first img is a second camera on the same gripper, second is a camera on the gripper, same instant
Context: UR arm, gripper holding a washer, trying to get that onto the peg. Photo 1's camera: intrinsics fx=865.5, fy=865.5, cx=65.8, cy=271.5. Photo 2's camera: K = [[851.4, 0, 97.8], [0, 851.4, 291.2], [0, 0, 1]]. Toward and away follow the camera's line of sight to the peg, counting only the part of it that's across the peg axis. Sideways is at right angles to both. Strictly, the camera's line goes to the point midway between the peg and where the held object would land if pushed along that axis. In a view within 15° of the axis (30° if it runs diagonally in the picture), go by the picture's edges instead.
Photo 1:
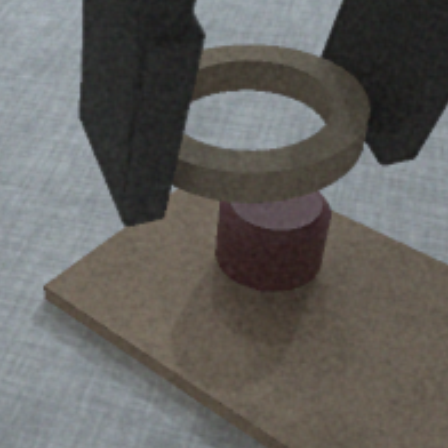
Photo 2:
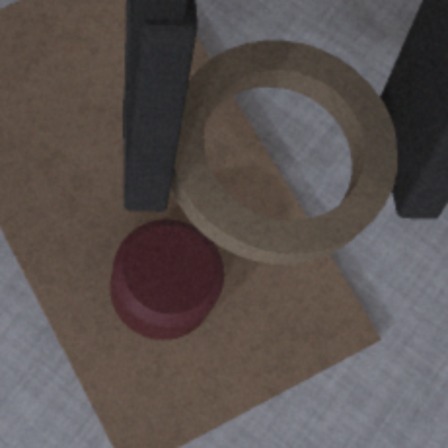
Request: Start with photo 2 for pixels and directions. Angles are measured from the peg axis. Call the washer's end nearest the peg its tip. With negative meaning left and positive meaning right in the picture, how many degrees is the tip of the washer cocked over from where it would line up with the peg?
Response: -2°

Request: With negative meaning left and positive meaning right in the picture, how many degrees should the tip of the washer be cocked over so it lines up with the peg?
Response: 2°

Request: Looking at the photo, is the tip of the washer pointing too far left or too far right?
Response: It's pointing too far left.

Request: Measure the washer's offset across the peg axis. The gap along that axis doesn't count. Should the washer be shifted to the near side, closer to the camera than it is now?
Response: Yes

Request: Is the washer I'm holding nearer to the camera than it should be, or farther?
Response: It's farther than it should be.

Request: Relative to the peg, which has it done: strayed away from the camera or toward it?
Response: away

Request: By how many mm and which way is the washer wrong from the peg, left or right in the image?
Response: 8.2 mm right
